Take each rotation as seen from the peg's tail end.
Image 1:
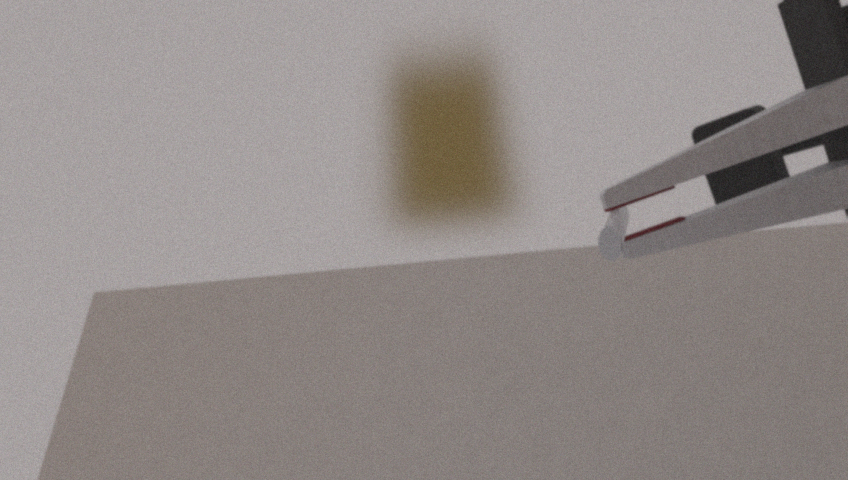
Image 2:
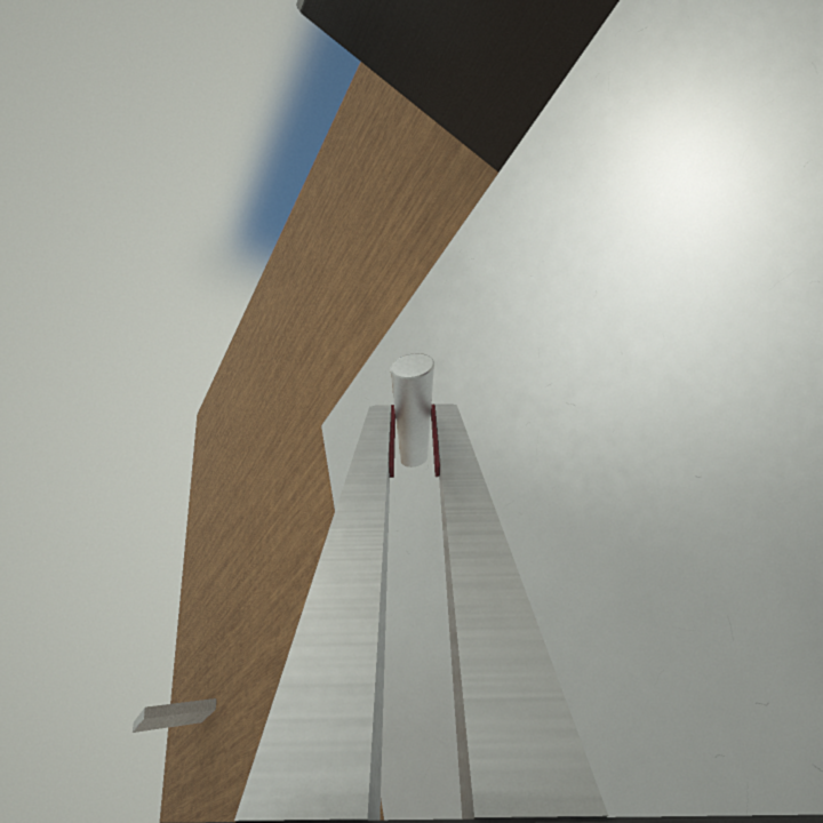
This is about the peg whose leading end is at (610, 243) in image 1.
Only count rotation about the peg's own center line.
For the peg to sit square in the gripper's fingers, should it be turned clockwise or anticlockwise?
clockwise
